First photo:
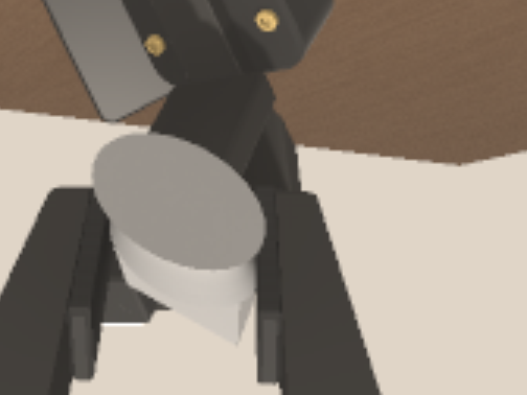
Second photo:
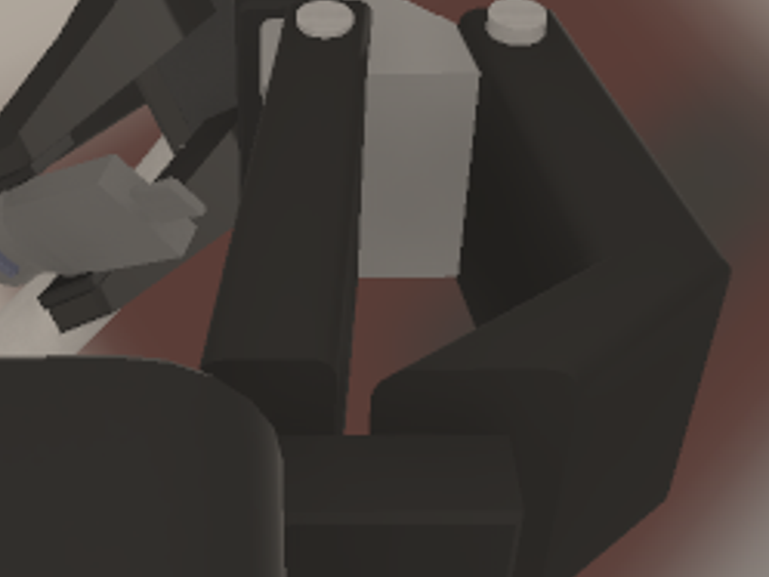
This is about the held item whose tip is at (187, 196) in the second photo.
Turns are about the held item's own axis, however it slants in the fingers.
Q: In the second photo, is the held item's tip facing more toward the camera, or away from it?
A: toward
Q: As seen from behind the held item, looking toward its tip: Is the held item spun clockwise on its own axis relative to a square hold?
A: yes
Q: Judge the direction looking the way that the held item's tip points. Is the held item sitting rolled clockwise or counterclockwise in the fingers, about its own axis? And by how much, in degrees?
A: clockwise, 24°
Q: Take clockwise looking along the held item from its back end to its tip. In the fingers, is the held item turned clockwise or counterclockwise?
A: clockwise
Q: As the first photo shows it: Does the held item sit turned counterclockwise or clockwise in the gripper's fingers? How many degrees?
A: clockwise, 24°
